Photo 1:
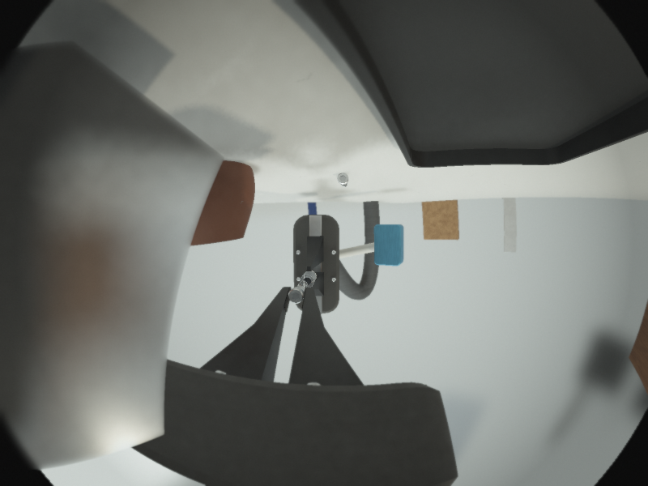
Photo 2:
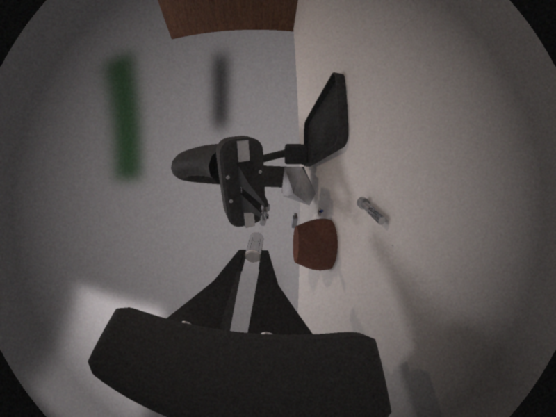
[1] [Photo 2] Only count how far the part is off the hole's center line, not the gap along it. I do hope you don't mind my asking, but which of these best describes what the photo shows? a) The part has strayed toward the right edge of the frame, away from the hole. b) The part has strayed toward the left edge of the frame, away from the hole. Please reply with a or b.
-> a
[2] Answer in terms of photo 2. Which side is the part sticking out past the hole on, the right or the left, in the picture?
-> right
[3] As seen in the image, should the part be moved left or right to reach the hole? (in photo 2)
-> Left
